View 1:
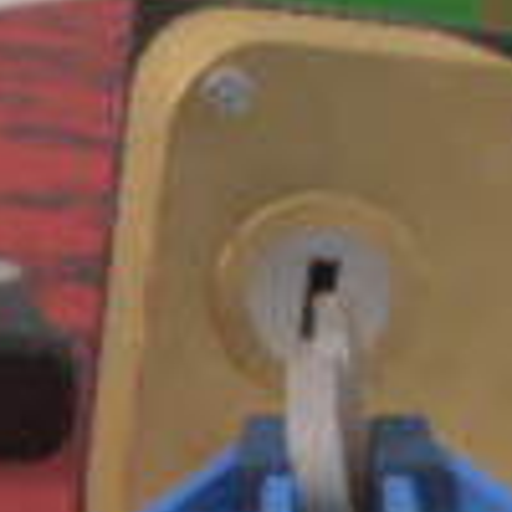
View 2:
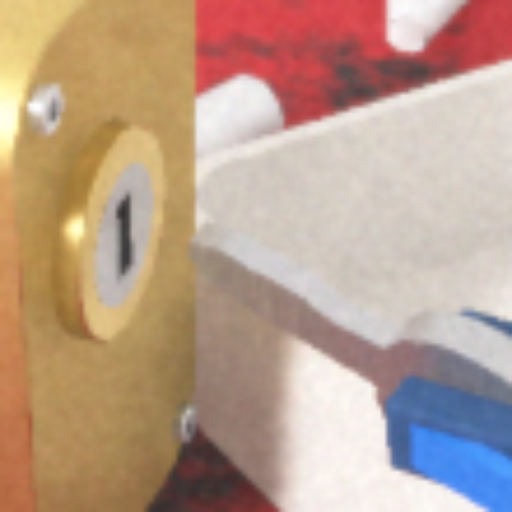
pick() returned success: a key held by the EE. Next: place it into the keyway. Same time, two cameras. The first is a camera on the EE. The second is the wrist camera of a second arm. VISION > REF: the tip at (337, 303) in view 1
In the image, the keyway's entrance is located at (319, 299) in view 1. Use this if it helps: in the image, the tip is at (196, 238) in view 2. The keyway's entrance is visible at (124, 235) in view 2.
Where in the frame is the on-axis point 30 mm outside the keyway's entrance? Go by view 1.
(390, 385)
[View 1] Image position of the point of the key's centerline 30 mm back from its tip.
(342, 488)
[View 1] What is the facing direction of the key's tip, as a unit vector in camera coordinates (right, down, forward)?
[0.00, -0.49, 0.87]
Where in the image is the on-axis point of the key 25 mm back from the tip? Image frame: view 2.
(421, 376)
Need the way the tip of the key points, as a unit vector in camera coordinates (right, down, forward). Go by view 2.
[-0.82, -0.55, 0.17]
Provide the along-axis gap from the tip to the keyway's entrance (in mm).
7 mm
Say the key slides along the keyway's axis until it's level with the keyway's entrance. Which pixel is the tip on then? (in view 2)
(123, 222)
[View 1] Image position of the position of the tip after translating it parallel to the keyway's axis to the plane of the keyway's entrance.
(322, 285)
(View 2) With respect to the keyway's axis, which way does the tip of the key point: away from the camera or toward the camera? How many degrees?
Toward, 3°
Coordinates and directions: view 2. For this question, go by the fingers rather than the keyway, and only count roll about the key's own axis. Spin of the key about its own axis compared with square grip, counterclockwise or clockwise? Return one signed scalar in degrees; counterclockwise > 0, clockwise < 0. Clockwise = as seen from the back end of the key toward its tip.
+13
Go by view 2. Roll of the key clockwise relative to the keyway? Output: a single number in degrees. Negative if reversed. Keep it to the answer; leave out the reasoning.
-22
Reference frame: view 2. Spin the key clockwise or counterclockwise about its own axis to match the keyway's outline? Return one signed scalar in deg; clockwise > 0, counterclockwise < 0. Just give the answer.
+22
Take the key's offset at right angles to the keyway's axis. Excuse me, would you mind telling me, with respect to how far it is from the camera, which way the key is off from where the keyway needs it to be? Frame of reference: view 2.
Too near the camera
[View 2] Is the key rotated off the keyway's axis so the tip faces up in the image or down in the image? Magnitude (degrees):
Up, 18°
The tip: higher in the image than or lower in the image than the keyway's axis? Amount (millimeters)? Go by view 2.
Higher, 1 mm
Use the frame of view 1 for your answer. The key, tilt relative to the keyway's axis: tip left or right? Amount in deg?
Right, 10°
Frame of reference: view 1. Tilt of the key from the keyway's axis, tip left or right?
Right
